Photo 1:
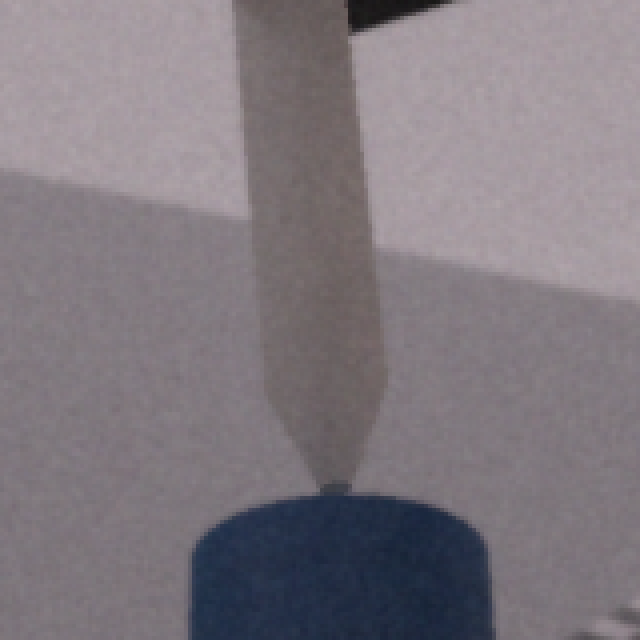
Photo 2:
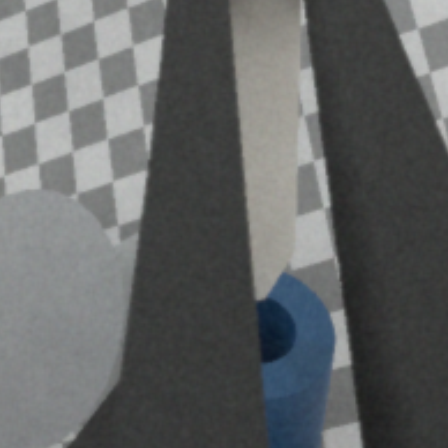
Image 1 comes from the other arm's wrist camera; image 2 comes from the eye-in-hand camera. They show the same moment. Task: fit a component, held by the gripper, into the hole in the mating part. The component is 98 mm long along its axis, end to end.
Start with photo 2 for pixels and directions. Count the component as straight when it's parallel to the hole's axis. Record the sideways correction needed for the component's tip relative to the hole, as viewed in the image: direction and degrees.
Left, 5°

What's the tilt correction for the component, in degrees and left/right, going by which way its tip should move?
5° left

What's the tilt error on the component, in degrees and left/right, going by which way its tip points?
5° right
